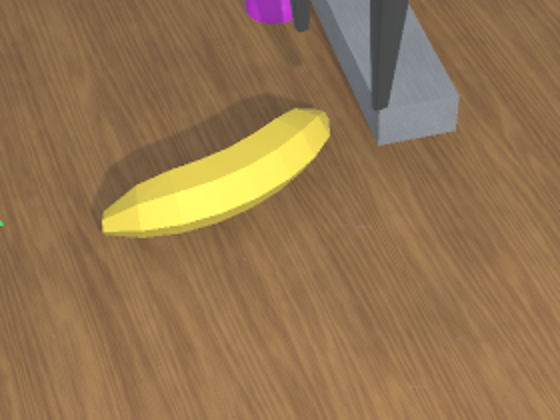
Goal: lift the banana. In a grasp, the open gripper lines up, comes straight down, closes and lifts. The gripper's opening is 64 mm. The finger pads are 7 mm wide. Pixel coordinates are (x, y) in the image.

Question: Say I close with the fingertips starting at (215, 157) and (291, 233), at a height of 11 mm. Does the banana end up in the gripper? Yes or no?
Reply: Yes
